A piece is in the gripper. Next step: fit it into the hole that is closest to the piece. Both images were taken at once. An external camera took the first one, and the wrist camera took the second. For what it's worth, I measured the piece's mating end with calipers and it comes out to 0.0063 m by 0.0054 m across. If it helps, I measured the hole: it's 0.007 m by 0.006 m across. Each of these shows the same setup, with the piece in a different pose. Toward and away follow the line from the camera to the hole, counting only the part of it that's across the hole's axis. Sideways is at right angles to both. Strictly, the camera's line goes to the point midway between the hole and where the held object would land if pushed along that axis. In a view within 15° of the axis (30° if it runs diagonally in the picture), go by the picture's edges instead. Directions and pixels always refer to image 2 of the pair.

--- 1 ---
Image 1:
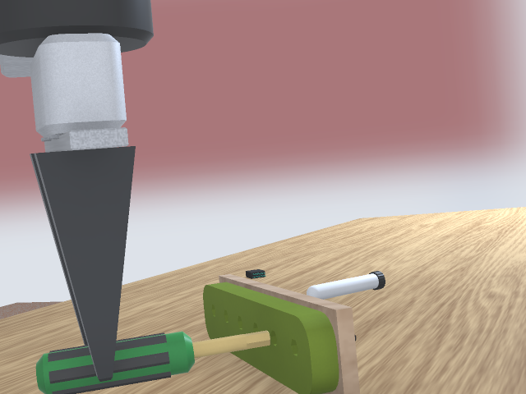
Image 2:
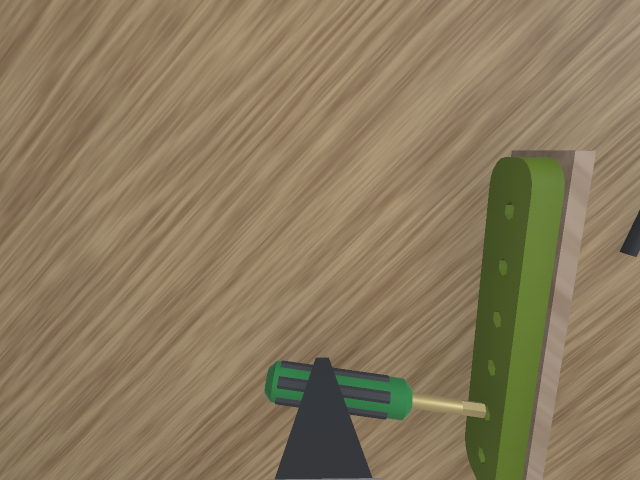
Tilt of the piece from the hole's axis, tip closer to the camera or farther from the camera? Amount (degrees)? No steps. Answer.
farther, 4 degrees
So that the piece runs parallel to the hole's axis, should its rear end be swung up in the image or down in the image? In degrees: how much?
down, 8 degrees
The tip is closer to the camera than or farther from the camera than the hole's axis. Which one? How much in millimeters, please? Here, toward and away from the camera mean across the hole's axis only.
closer, 1.1 mm
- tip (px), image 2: [483, 410]
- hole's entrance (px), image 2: [486, 413]
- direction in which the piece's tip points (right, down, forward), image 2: [0.99, 0.14, 0.01]
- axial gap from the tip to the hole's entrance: 1.5 mm

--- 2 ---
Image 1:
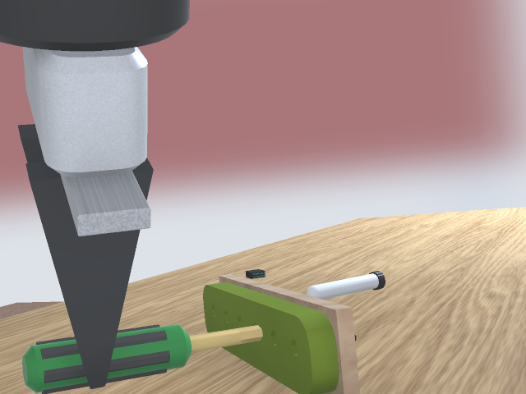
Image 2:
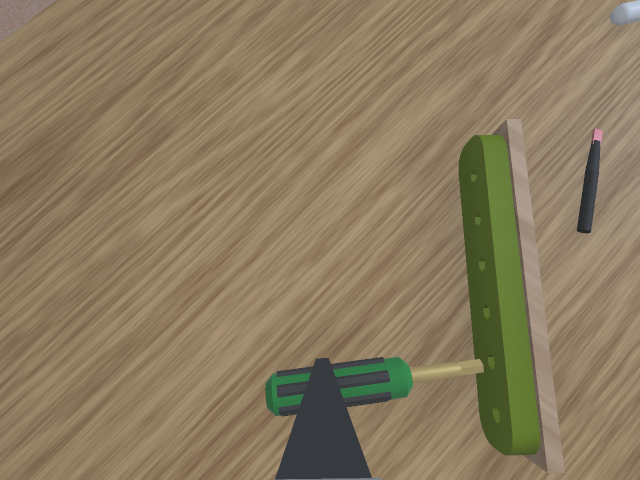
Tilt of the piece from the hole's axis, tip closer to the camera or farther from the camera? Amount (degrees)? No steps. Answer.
farther, 1 degree
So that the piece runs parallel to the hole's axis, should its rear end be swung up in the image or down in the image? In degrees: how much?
up, 7 degrees
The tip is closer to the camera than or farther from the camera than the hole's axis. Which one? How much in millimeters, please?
closer, 3.2 mm
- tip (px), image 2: [480, 365]
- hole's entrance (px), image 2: [491, 361]
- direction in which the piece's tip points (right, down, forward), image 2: [0.99, -0.11, 0.06]
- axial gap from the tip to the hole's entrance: 6.1 mm

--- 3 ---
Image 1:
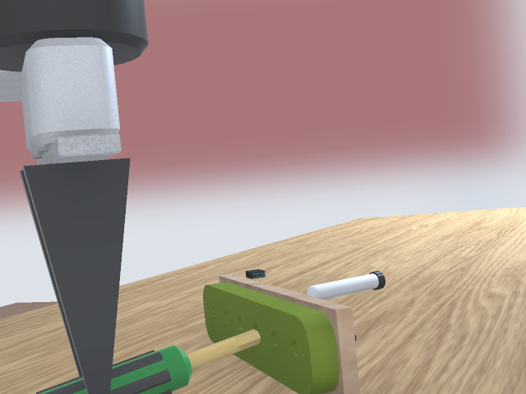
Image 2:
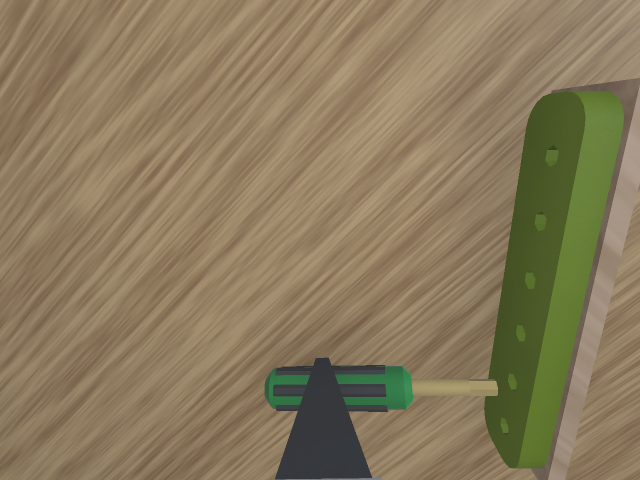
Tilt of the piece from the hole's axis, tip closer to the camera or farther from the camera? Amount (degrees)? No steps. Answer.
closer, 11 degrees
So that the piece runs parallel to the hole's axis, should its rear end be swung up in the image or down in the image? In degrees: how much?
0 degrees
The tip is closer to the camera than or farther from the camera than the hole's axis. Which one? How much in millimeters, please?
closer, 1.3 mm
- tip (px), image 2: [496, 387]
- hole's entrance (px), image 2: [512, 382]
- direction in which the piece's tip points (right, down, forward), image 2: [0.98, -0.07, -0.18]
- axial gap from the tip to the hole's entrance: 7.2 mm

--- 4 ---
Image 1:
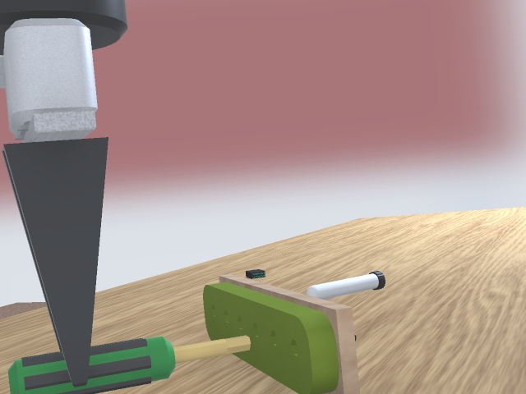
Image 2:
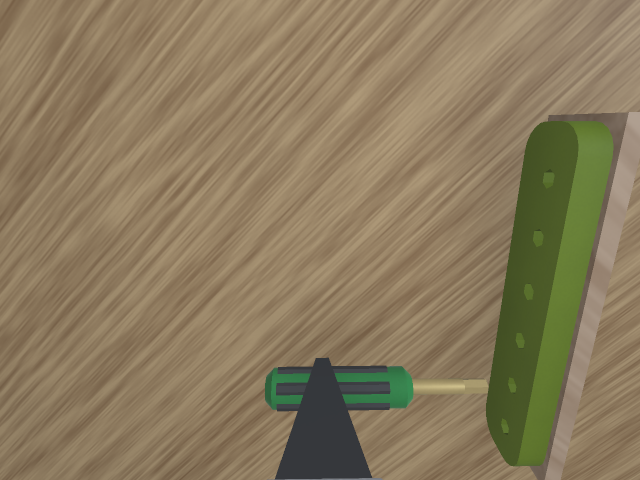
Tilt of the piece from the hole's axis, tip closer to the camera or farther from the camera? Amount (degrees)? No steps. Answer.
0 degrees
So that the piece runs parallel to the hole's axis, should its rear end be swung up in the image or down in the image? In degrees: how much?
0 degrees
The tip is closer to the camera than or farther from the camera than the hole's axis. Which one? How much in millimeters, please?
0.0 mm
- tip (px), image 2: [485, 385]
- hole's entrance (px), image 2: [512, 385]
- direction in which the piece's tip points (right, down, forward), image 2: [1.00, -0.01, 0.01]
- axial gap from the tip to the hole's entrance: 11.0 mm

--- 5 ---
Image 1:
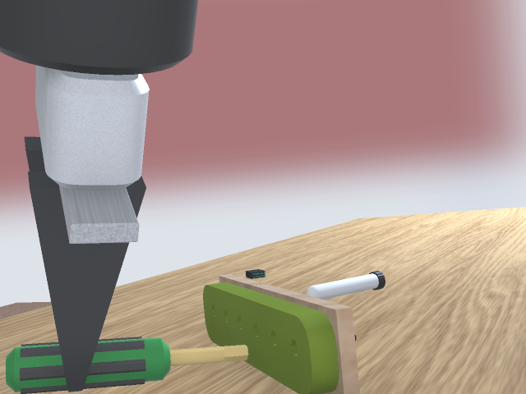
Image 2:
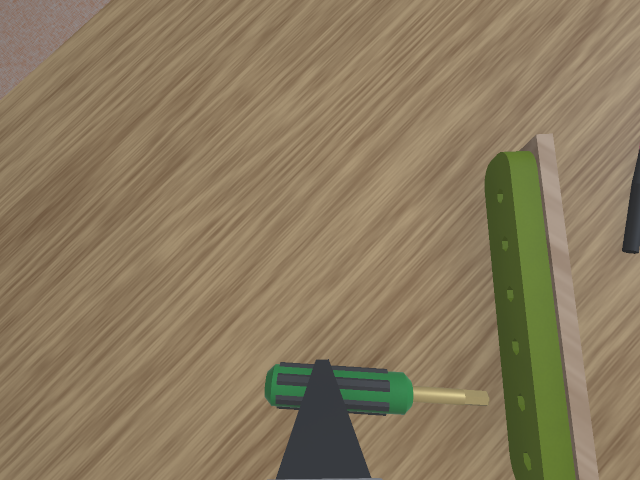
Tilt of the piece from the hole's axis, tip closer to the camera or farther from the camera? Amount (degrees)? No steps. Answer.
farther, 6 degrees
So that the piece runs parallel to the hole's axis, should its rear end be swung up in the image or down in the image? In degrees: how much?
down, 3 degrees
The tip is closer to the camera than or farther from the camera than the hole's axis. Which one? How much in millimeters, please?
farther, 3.8 mm
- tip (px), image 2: [486, 398]
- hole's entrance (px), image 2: [521, 402]
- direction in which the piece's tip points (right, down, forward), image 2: [1.00, 0.06, -0.01]
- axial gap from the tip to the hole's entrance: 12.0 mm

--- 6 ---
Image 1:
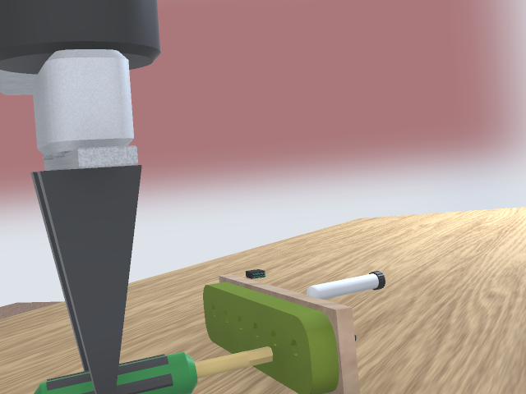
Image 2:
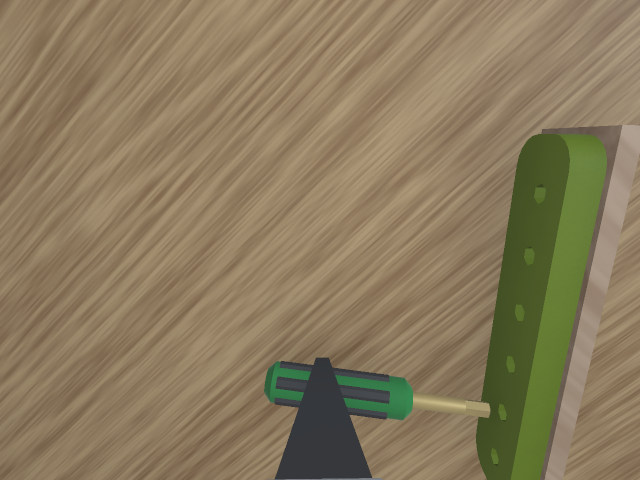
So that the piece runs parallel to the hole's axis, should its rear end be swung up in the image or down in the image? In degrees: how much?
down, 6 degrees
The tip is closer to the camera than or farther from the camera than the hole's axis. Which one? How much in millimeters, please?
farther, 6.1 mm
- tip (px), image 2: [487, 409]
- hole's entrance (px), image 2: [502, 412]
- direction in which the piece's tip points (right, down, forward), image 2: [0.99, 0.11, -0.04]
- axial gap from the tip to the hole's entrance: 3.0 mm
